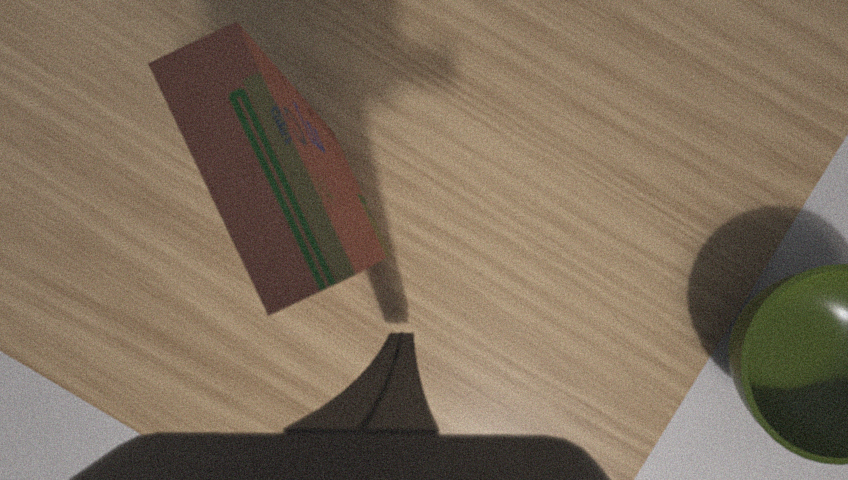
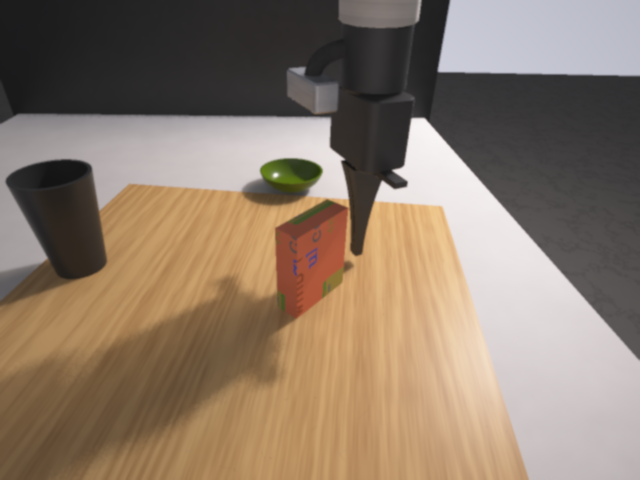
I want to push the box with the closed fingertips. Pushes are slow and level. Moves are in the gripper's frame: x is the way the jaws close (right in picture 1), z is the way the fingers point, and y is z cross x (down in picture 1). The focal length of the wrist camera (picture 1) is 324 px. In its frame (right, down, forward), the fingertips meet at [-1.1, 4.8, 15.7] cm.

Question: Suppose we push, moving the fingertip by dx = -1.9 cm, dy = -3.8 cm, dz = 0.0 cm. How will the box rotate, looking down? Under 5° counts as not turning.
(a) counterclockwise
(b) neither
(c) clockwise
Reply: b

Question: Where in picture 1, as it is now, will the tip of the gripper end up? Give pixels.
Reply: [363, 260]
